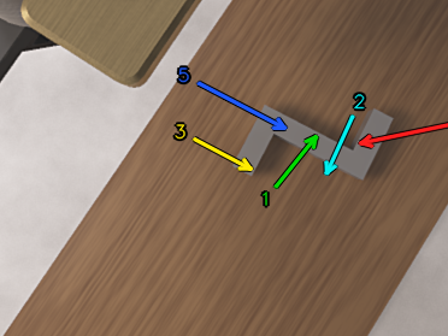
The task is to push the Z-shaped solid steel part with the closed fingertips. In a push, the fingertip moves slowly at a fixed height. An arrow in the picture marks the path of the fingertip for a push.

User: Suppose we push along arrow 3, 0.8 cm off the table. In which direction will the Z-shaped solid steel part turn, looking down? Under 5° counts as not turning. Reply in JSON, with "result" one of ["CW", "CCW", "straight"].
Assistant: {"result": "CCW"}
